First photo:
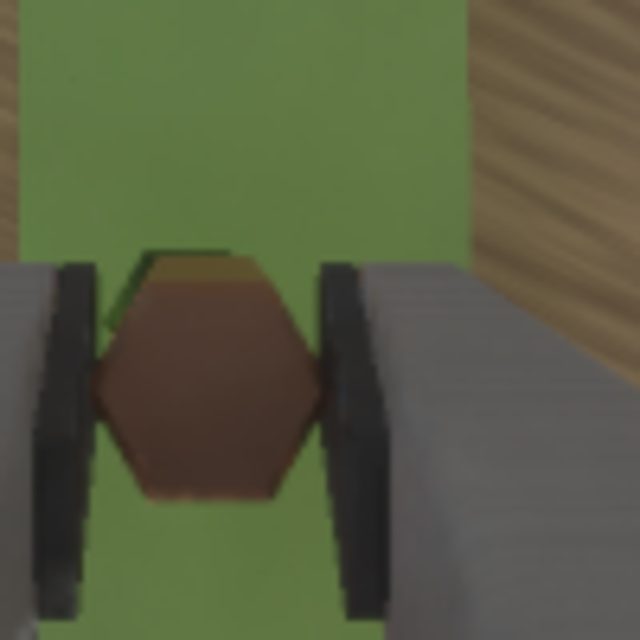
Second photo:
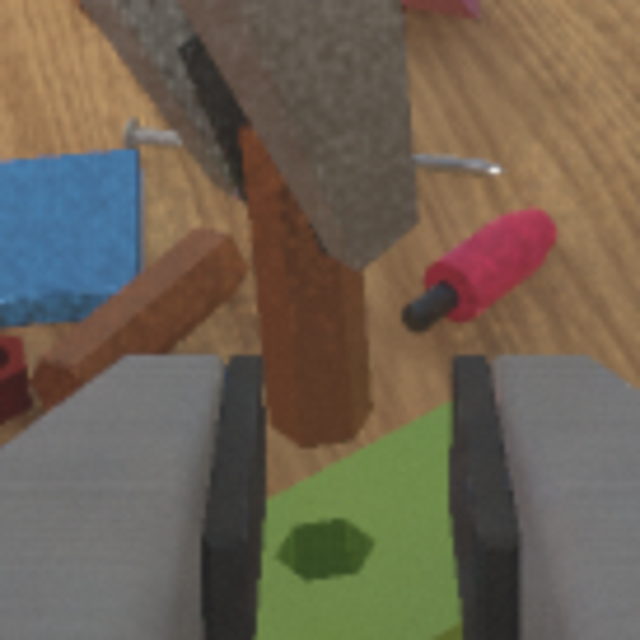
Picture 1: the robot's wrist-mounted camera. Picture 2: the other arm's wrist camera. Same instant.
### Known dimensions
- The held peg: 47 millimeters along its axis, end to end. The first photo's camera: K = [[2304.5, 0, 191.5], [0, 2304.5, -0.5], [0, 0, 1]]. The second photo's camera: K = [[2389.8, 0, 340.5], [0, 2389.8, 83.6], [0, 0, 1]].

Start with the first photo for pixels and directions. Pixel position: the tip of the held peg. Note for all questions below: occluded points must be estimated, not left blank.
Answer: (204, 336)

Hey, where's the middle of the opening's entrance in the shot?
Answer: (187, 322)

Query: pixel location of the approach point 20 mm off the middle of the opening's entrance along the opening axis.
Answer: (186, 337)

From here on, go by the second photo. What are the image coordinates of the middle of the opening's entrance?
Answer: (325, 549)

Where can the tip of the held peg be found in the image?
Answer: (321, 422)

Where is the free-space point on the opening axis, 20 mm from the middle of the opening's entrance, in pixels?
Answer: (315, 431)

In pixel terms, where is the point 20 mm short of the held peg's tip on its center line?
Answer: (310, 296)

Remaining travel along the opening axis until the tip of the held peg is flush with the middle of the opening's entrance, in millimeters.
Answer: 22.1 mm

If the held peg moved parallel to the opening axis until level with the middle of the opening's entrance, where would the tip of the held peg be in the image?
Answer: (332, 553)

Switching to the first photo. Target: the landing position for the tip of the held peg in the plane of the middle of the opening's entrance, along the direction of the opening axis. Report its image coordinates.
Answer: (203, 319)

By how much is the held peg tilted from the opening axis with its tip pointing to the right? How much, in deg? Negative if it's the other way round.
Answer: 0

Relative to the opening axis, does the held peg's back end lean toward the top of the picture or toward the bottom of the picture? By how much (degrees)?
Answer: 0°

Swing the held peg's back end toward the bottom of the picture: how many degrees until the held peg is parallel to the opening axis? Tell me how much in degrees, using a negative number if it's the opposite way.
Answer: 0

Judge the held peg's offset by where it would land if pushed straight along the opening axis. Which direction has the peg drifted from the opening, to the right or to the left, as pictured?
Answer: It has drifted to the right.

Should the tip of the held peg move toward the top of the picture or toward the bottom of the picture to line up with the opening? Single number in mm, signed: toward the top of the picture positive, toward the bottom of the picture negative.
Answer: -0.2

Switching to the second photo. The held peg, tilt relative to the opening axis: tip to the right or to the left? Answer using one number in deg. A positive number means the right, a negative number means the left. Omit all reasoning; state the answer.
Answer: 0
